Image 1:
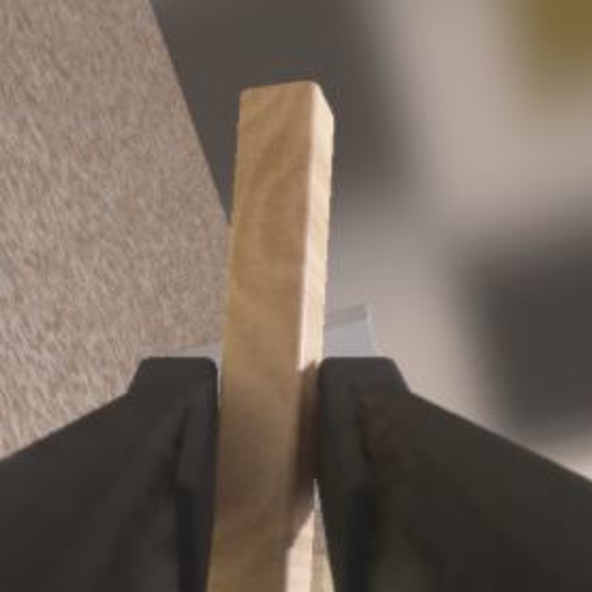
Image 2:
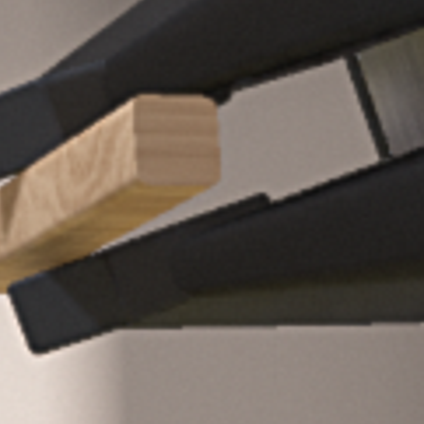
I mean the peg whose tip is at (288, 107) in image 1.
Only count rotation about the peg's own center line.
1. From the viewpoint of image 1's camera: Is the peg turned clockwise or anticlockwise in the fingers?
Anticlockwise
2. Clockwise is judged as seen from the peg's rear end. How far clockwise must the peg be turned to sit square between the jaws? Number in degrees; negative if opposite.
19
